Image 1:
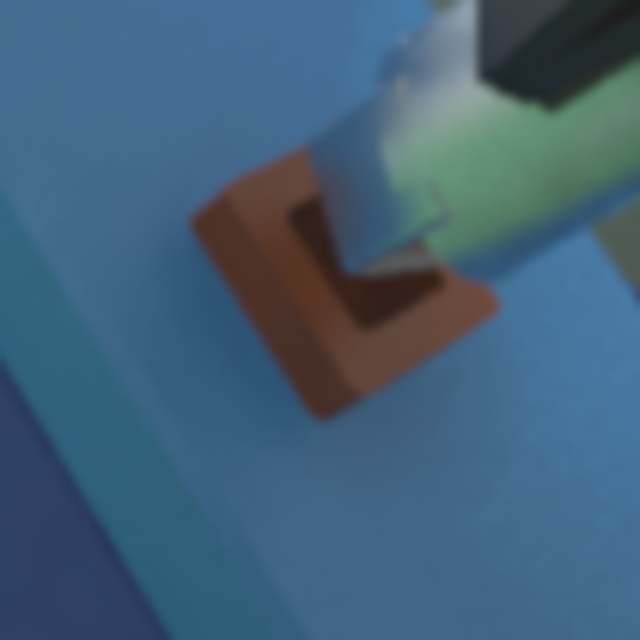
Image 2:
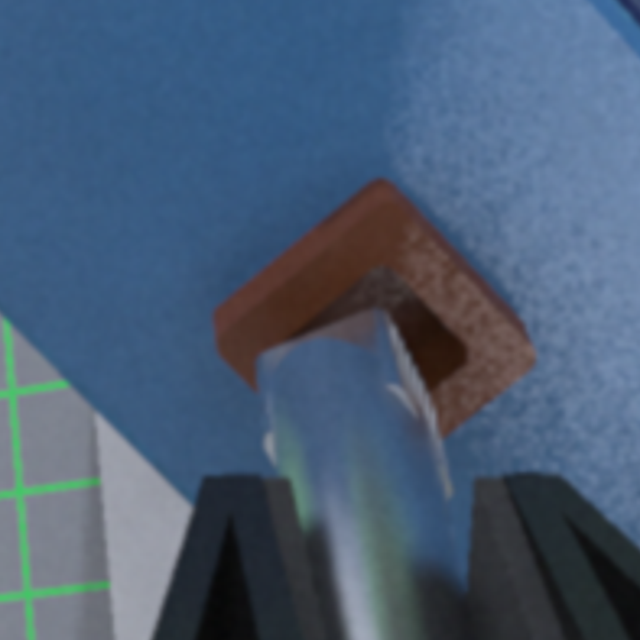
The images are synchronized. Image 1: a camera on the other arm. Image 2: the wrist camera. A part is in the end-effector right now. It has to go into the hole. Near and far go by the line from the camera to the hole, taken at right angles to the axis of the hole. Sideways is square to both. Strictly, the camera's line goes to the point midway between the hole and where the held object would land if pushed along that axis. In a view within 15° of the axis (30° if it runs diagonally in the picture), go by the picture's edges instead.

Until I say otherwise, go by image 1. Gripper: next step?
Swing the part's tail end 4° toward the top of the picture and 4° to the far side, pivoting on its leading end. Roll it 17° counterclockwise, as seen from its tail end. Shift the part 1.9 mm toward the bottom of the picture and 1.8 mm to the far side. Then slide it straight in.
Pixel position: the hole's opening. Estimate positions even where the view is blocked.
(366, 248)
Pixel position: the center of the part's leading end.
(378, 202)
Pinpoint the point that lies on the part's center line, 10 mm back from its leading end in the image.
(475, 142)
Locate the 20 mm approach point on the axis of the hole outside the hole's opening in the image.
(561, 102)
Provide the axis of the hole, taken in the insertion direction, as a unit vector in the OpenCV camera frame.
[-0.48, 0.51, 0.72]
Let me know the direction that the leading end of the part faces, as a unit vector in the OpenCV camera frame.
[-0.47, 0.42, 0.78]
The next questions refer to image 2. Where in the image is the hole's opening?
(376, 352)
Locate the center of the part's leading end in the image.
(344, 383)
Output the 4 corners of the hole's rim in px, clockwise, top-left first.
(275, 347), (384, 259), (476, 356), (368, 442)
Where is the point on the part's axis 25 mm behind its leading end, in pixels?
(383, 606)
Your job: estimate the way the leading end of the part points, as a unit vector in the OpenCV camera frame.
[0.02, -0.40, 0.92]
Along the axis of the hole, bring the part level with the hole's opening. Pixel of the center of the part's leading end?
(337, 352)
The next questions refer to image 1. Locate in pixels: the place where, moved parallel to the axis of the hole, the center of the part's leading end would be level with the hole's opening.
(333, 236)
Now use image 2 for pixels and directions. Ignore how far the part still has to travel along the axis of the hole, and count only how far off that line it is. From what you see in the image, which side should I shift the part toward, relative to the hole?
The right
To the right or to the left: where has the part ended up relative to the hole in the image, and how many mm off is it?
To the left, 2.6 mm
